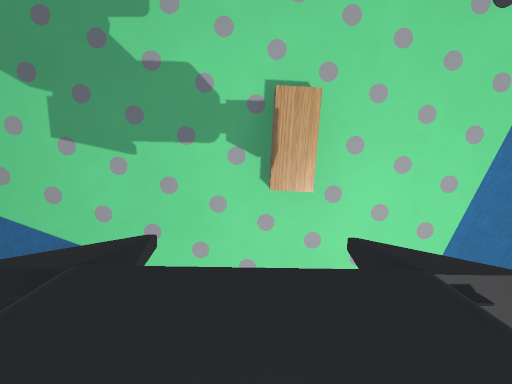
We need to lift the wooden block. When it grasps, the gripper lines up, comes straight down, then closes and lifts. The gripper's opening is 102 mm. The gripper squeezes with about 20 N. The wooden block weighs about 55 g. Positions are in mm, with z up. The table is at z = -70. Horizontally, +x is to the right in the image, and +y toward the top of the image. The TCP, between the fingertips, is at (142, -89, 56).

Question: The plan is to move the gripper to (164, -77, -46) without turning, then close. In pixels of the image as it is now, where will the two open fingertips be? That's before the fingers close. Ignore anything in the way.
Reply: (221, 189) and (331, 191)

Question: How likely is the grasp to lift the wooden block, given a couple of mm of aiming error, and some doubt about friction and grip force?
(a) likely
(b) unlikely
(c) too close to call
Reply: b

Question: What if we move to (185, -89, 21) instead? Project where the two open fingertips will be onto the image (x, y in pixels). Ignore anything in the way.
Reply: (241, 222) and (392, 224)

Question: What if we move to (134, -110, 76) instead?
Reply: (126, 296) and (342, 299)
